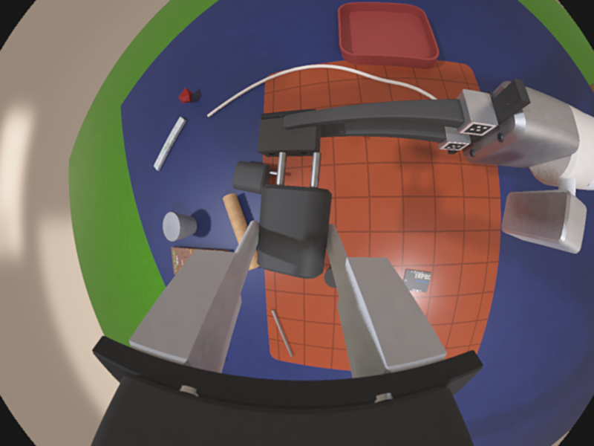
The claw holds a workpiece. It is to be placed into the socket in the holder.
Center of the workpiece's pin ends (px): (299, 152)
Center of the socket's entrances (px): (288, 153)
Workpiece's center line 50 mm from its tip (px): (291, 246)
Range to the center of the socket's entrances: 12.0 cm
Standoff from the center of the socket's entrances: 0.7 mm
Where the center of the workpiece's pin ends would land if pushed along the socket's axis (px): (299, 151)
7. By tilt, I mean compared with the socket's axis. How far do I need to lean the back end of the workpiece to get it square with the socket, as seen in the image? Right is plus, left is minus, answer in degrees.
1.6°
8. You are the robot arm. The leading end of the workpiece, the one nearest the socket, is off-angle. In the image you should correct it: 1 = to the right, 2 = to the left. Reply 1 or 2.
2
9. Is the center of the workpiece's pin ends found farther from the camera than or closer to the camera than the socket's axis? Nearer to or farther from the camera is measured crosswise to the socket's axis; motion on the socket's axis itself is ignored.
Closer
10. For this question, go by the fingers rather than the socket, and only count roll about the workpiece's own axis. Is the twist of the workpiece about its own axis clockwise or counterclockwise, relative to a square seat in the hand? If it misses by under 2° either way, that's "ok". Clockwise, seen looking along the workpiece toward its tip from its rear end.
Counterclockwise
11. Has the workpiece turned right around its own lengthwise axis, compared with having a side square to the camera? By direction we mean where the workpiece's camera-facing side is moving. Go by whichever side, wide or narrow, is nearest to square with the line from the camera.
No
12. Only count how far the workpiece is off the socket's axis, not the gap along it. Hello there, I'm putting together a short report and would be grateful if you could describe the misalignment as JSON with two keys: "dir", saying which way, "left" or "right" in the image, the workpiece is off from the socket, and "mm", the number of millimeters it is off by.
{"dir": "right", "mm": 5.9}
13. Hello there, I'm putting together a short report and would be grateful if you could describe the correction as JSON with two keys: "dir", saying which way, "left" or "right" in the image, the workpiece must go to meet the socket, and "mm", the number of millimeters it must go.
{"dir": "left", "mm": 5.9}
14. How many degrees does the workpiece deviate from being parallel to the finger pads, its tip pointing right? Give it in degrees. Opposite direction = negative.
2.6
